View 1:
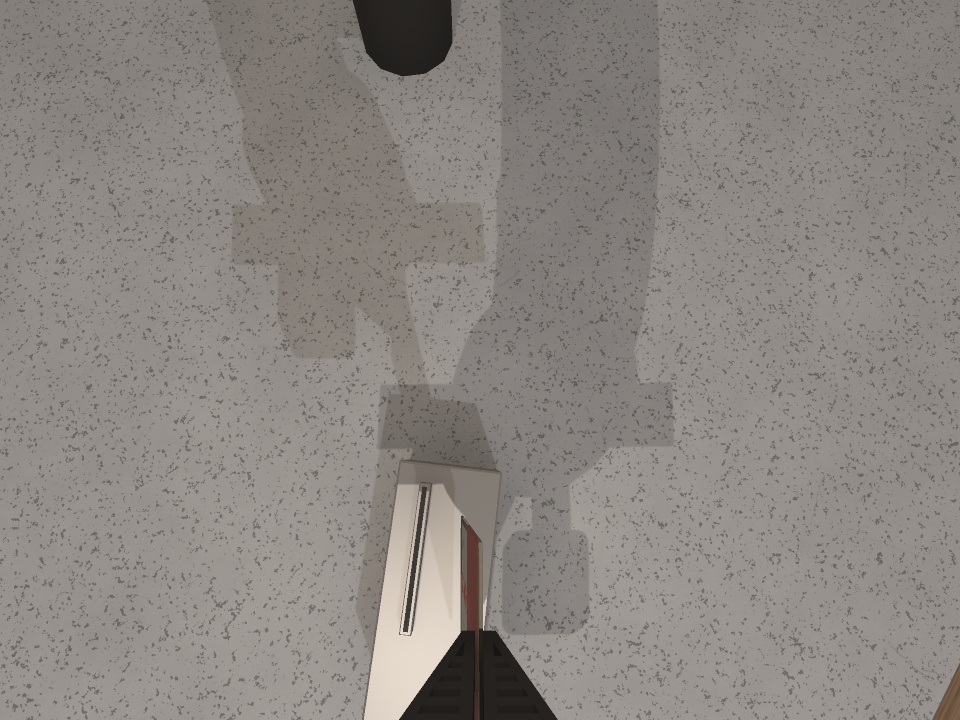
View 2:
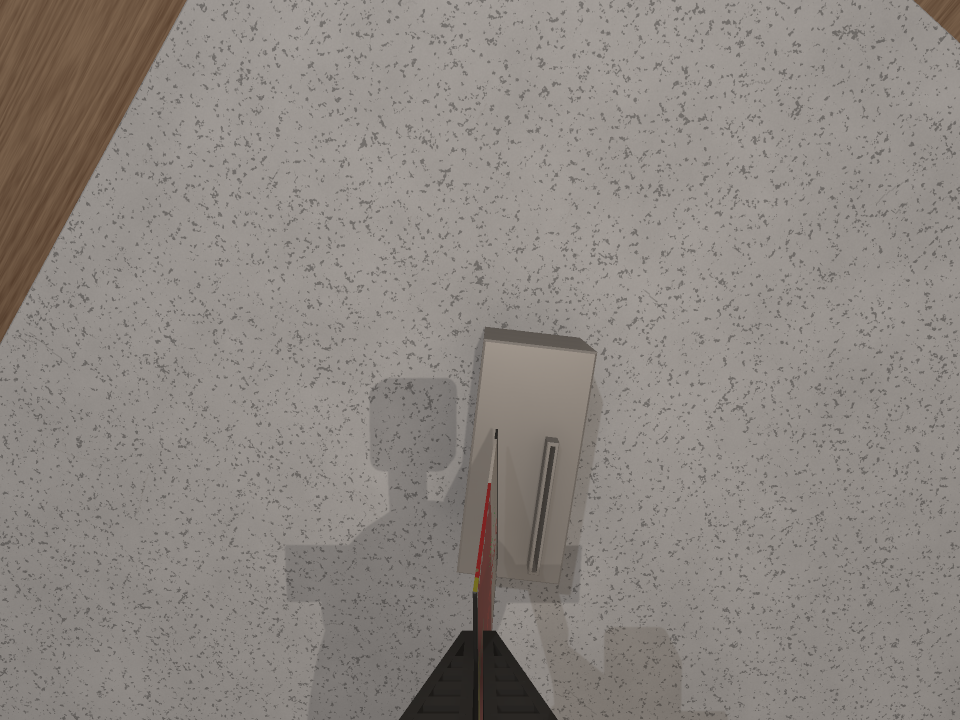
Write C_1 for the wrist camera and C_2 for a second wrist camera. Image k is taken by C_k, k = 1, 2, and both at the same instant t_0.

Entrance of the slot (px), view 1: x=415, y=557
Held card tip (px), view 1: x=461, y=589
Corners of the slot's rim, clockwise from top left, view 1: x=422, y=487, x=427, y=487, x=408, y=631, x=402, y=630
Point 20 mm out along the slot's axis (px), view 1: x=409, y=568
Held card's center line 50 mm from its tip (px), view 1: x=470, y=628
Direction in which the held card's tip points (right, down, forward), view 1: [-0.09, 0.24, 0.97]
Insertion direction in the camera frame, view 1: [-0.02, 0.19, 0.98]
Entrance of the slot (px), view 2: x=543, y=511
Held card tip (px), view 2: x=496, y=494
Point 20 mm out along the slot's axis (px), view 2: x=549, y=538
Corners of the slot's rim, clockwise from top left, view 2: x=550, y=446, x=555, y=447, x=536, y=572, x=531, y=571
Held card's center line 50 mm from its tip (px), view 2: x=487, y=584
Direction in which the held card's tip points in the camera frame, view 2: [0.08, -0.24, 0.97]
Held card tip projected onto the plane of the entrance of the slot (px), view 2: x=496, y=486
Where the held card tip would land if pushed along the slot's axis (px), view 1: x=461, y=584
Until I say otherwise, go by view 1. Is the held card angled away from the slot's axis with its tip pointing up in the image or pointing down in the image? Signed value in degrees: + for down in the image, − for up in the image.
2.8
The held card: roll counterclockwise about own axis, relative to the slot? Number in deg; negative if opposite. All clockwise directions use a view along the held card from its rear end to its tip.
6.8
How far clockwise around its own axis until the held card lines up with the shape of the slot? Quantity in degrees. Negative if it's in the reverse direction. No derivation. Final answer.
6.8
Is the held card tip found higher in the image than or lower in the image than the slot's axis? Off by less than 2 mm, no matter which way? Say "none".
Lower
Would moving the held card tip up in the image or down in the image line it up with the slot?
Up
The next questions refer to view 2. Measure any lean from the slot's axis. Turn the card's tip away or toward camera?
away
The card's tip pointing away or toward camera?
toward
